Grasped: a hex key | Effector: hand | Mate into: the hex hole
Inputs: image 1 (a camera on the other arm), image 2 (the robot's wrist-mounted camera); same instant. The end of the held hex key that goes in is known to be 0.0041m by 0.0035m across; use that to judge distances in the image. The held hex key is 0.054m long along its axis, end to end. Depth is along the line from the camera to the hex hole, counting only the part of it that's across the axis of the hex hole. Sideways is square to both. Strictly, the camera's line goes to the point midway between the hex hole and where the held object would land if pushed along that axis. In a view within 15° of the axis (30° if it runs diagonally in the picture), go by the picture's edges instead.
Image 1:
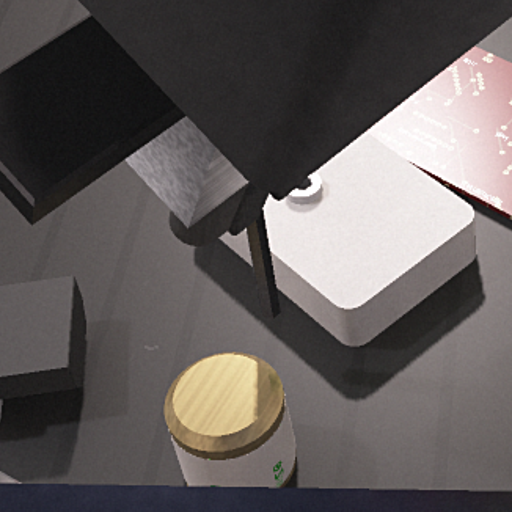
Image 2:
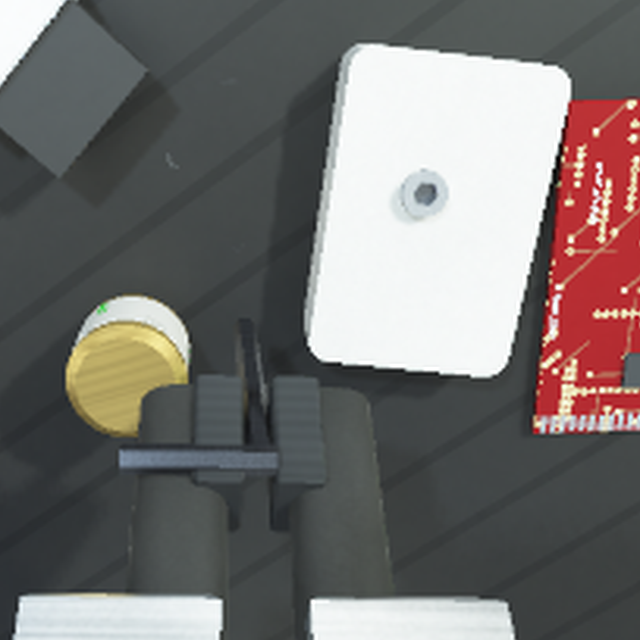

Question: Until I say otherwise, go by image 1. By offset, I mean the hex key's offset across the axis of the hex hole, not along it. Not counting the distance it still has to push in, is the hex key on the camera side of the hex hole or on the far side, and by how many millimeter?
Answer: On the camera side, 37.4 mm.

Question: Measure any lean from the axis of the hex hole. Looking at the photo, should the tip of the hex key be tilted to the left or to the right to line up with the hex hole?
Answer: To the right.

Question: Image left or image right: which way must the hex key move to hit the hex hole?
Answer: Image right
